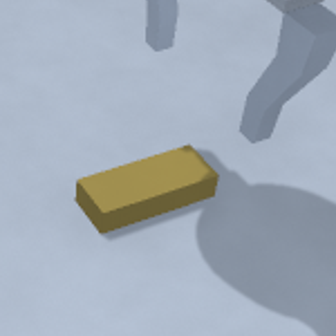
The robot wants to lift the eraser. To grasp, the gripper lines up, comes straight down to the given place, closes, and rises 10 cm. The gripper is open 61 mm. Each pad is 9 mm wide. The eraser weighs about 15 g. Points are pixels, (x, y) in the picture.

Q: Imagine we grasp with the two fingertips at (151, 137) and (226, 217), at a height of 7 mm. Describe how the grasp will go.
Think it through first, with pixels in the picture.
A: Way in: clear.
The fingers overlap it by 6 mm from their tips.
Width at the pads: 23 mm
Once gripped, the pads press on it head-on.
Weight: about 15 g
Center of mass: (146, 188), 21 mm horizontally from the middle of where it's gripped
The pads can hold that.
Answer: It's held firmly, and lifts cleanly.
